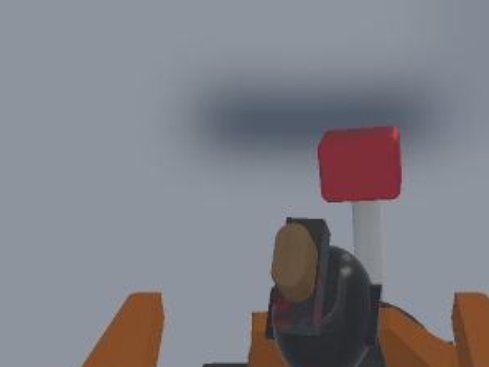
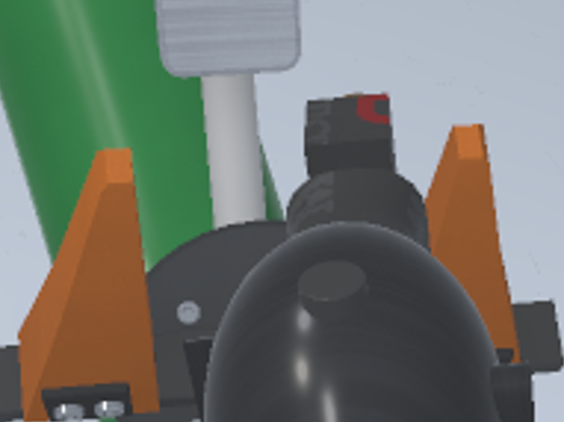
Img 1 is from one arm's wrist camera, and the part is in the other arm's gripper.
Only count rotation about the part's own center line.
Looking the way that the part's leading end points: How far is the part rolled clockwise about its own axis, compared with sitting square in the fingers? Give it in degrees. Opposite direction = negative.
-6
